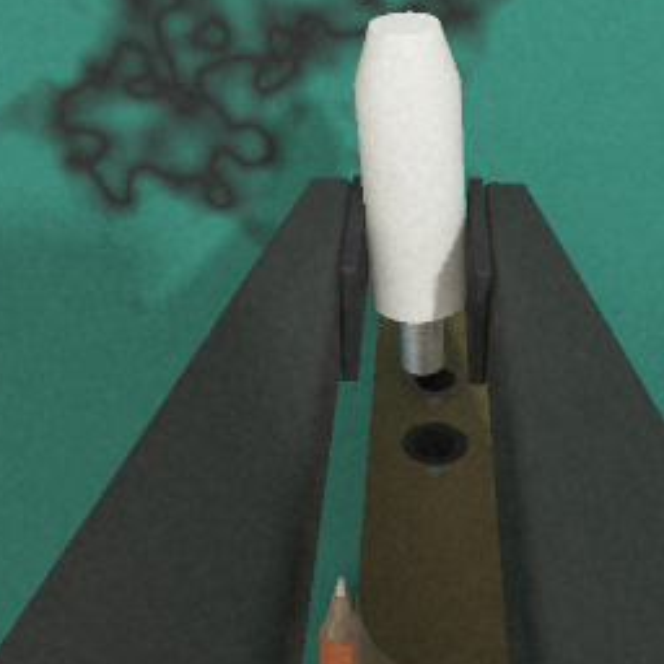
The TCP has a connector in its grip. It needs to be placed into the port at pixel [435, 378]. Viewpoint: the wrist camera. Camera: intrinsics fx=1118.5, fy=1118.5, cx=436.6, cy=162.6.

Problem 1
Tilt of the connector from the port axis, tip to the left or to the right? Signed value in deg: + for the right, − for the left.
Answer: 4.2

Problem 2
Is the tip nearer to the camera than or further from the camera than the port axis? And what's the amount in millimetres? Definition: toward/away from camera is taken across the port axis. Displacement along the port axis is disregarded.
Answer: nearer, 10.8 mm

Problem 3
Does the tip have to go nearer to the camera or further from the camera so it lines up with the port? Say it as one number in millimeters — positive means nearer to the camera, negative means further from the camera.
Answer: -10.8

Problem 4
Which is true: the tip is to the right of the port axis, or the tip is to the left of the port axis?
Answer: left

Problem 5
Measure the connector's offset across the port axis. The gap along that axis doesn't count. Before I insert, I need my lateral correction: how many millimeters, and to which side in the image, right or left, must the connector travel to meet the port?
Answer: 1.6 mm, right

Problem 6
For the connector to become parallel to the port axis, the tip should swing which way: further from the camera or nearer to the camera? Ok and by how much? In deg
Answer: nearer, 0.4°
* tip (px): x=423, y=367
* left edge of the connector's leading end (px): x=409, y=367
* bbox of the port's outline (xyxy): [414, 366, 455, 391]
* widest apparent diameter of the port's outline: 41 px
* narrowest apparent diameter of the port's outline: 25 px
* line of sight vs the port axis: 53.7°
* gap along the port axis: 9.8 mm
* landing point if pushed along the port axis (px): x=422, y=427
